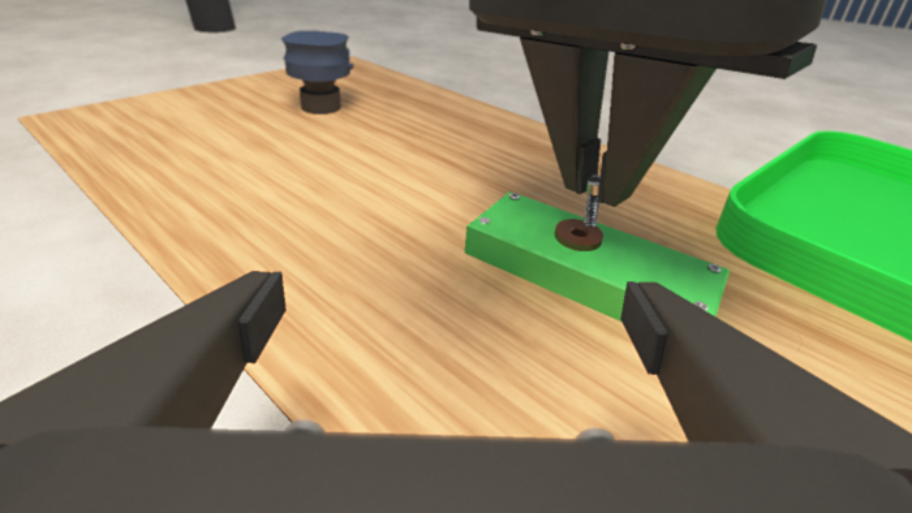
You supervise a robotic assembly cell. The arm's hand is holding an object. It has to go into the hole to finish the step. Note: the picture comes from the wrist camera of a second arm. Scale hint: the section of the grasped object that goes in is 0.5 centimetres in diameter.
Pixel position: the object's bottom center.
[589, 223]
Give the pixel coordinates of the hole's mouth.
[579, 231]
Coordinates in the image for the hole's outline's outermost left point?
[571, 229]
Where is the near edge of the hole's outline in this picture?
[578, 235]
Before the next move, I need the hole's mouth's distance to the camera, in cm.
21.6 cm
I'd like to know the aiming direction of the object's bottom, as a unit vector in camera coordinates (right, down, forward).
[0.01, 0.82, 0.58]
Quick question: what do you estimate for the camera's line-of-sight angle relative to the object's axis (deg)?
54
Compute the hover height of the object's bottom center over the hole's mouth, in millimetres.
3.8
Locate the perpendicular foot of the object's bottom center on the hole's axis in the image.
[581, 223]
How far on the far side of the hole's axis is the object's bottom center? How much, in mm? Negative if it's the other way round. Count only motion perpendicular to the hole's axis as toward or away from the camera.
1.9
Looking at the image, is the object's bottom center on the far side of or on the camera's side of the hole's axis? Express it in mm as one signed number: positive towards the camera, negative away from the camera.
-1.9
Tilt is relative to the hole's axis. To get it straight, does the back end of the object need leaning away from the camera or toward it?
Away from the camera
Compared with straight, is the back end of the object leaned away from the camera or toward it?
Toward the camera
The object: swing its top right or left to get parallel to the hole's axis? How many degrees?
3 deg right
